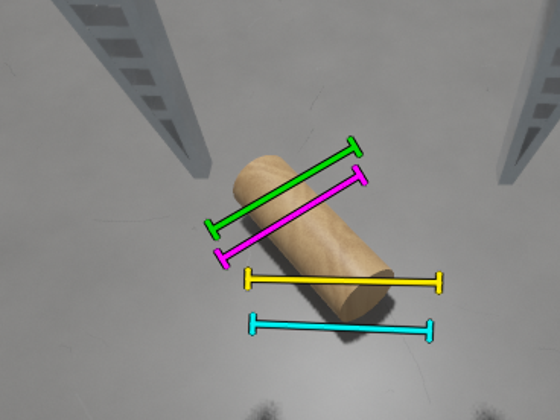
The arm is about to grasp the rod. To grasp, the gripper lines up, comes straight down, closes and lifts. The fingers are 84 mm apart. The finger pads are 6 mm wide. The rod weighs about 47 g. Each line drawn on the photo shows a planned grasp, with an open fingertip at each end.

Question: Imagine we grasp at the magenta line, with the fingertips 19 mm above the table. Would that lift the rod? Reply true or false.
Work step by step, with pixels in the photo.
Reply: Open fingertips: (221, 258) and (359, 175)
Way in: clear.
The fingers overlap it by 14 mm from their tips.
Width at the pads: 32 mm
Once gripped, the pads press on it about 5° from head-on.
Weight: about 47 g
Center of mass: (310, 234), 13 mm horizontally from the middle of where it's gripped
The pads can hold that.
Answer: true
